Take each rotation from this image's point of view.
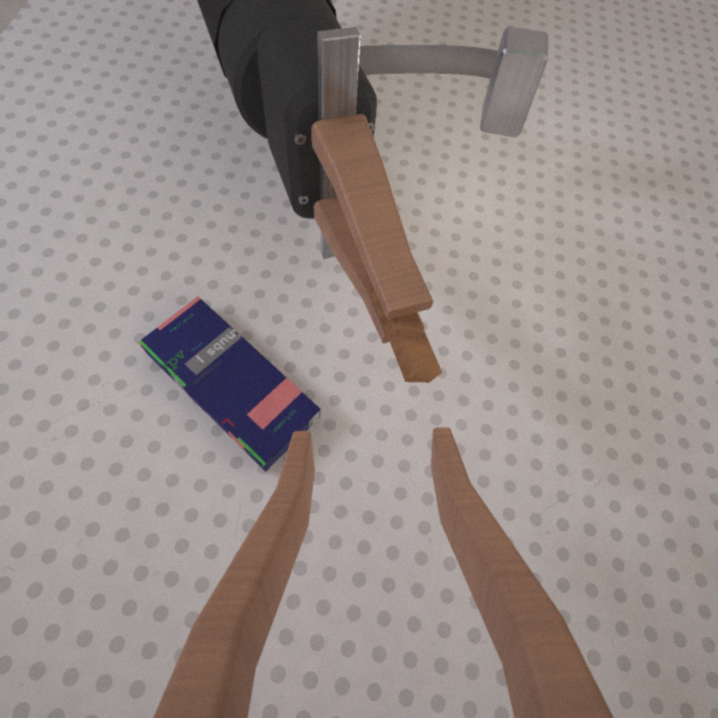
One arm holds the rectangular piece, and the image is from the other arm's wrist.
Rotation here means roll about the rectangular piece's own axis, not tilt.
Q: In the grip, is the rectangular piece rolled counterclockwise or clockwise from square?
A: clockwise
